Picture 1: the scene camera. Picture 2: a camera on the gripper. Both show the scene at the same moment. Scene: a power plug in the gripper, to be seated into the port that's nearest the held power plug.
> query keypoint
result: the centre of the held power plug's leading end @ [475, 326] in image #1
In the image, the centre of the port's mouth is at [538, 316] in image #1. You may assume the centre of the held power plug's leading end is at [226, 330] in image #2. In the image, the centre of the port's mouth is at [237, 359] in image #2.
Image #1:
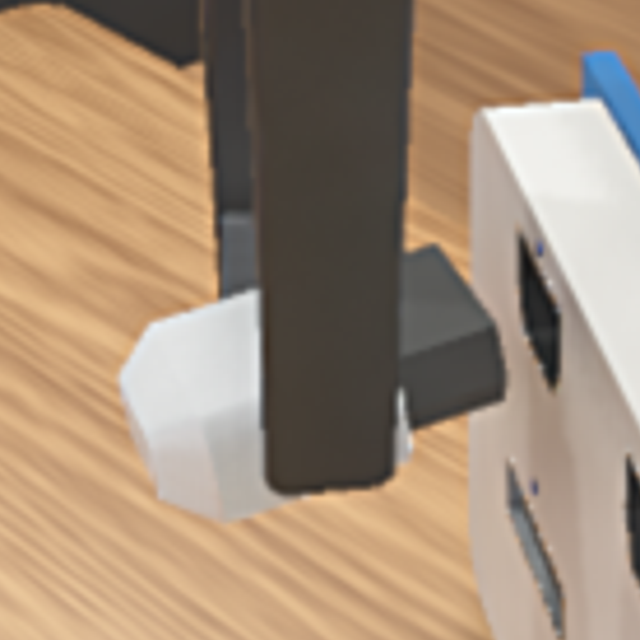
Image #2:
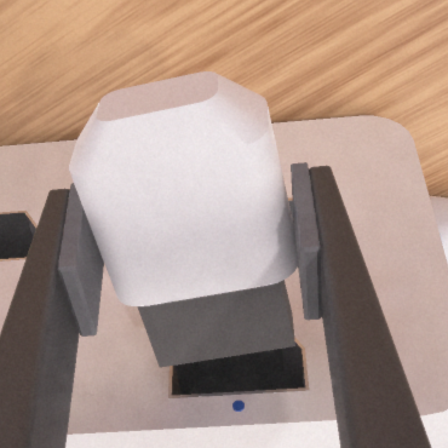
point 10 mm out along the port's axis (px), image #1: [459, 324]
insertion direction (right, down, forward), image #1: [0.99, -0.08, 0.11]
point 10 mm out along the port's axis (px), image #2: [232, 322]
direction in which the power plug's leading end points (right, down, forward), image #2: [0.24, 0.81, 0.53]
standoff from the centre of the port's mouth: 8.1 mm
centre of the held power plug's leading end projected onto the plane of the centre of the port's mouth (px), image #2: [231, 360]
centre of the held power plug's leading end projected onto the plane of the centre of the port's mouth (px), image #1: [540, 319]
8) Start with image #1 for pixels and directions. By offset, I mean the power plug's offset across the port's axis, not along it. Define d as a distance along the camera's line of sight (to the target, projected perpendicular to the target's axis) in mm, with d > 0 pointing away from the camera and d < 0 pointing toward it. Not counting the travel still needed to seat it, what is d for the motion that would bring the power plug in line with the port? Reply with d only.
0.9
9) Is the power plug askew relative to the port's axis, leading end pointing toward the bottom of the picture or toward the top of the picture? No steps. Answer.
up
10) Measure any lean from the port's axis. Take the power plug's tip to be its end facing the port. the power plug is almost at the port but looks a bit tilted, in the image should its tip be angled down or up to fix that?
its tip should be angled down.
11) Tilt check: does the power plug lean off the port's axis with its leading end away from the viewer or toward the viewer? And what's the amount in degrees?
away, 1 degree
